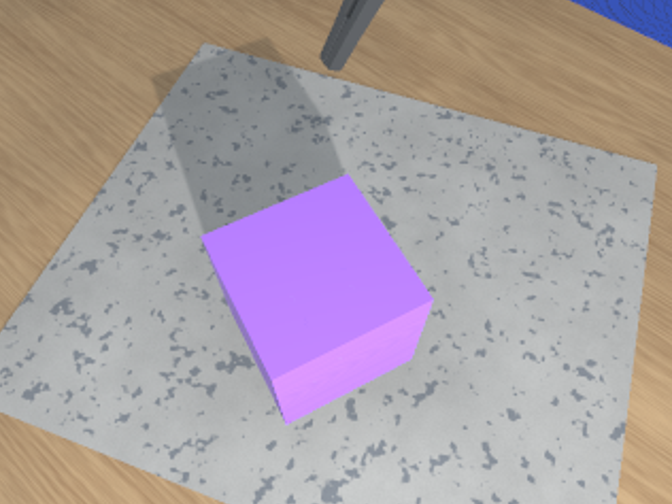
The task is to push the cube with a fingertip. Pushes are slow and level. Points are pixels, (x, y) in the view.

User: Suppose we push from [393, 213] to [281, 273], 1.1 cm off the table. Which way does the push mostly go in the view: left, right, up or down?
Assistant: left

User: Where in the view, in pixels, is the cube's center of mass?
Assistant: [316, 303]

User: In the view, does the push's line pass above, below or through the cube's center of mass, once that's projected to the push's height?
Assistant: Above it

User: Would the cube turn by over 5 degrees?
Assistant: Yes
